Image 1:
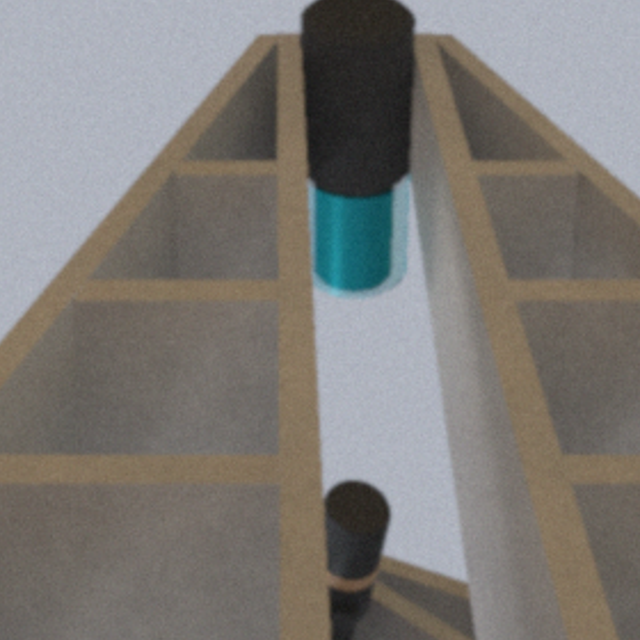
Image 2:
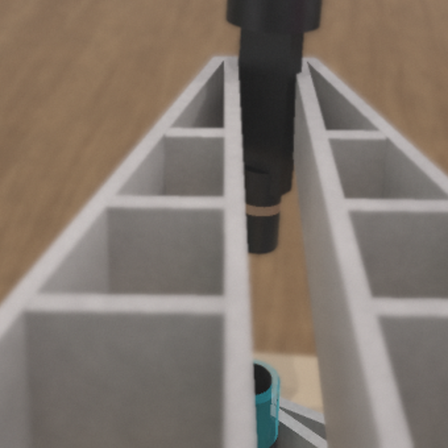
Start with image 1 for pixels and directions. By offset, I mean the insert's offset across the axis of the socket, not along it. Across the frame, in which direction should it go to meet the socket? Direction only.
left

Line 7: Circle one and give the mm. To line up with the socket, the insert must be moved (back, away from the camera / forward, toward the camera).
Back, away from the camera, 1 mm

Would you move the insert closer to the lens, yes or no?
No

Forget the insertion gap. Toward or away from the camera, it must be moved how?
Away from the camera

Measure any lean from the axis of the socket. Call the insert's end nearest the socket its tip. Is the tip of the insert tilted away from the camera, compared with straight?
No

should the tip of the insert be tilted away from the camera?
yes

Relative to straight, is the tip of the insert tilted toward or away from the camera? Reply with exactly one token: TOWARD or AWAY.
TOWARD

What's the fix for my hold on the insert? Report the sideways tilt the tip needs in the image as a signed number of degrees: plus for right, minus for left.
-8.6°

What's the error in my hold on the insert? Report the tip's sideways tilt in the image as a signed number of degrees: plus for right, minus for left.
8.6°
